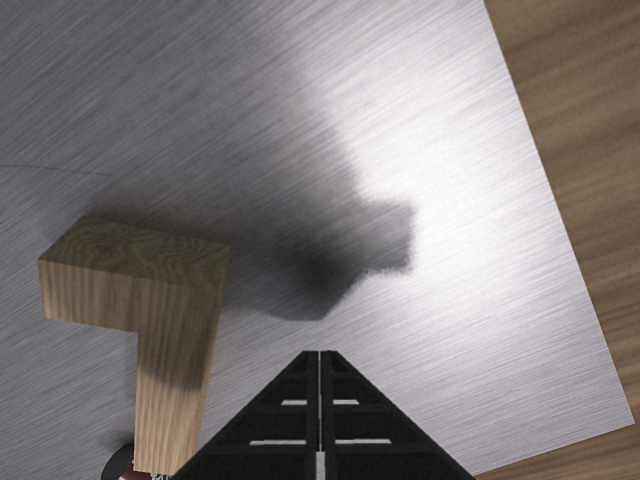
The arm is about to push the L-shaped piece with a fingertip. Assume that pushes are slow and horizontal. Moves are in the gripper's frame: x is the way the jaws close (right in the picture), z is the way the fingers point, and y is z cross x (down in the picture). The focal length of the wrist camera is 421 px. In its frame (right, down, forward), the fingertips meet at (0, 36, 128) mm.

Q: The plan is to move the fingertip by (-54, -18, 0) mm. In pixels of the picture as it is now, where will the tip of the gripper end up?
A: (128, 315)

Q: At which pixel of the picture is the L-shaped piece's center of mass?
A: (165, 347)

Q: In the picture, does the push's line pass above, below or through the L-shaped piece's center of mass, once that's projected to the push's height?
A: Above it

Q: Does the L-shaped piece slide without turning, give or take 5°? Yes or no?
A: No

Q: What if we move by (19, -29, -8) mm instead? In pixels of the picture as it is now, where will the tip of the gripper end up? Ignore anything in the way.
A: (395, 299)

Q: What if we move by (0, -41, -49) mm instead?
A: (319, 404)

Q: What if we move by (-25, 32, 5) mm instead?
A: (248, 412)

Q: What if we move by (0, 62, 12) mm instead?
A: (320, 446)

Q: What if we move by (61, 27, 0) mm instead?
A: (500, 413)

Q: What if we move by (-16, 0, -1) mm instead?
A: (266, 360)

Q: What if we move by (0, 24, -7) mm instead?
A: (320, 429)
